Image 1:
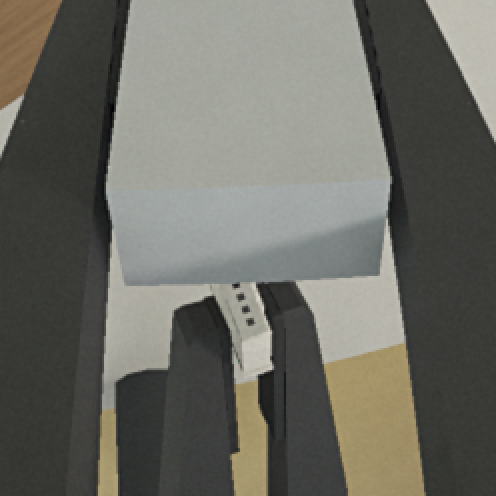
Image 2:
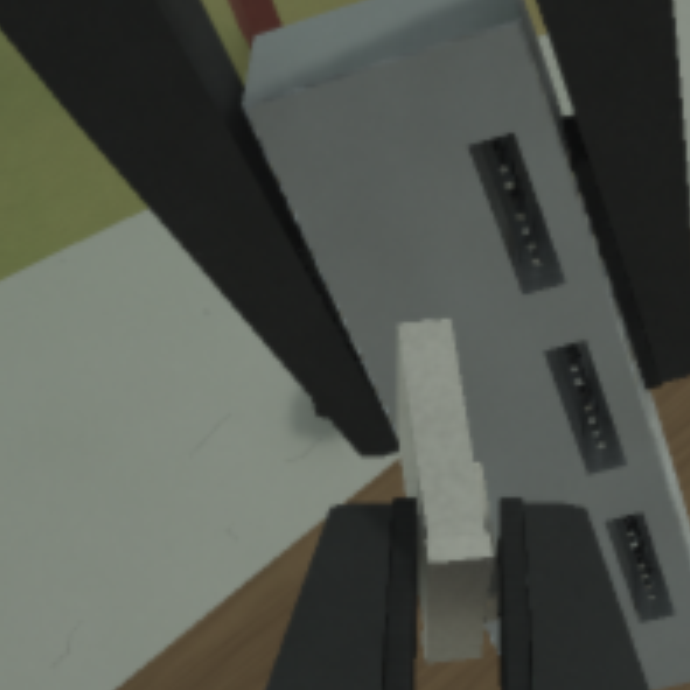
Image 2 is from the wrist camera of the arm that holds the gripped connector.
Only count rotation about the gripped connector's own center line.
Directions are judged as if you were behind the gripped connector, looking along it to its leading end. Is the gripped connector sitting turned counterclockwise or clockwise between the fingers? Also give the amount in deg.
2° clockwise
